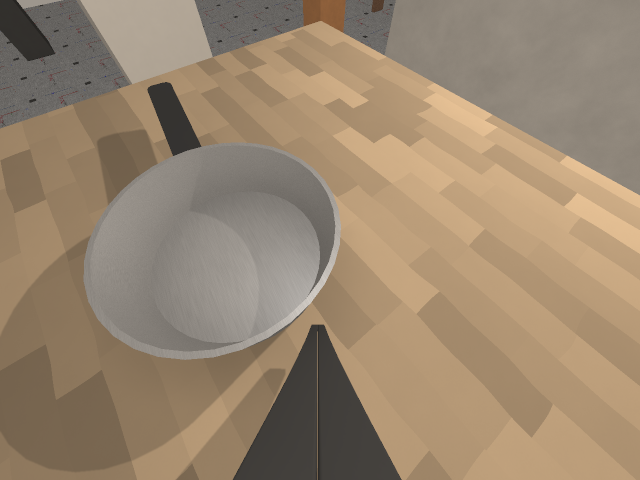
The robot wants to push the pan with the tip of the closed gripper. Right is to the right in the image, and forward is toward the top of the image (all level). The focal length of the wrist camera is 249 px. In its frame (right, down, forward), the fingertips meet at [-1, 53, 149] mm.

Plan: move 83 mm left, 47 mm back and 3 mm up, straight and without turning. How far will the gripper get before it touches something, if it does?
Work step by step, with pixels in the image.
Path of the gripper's tip: [317, 328] to [148, 425]
Height above the table: 21 mm to 24 mm
Nothing is in the way.
Answer: All the way

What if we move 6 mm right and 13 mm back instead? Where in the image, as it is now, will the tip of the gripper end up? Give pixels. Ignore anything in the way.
[329, 352]

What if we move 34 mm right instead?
[375, 328]

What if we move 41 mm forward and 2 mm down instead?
[318, 266]
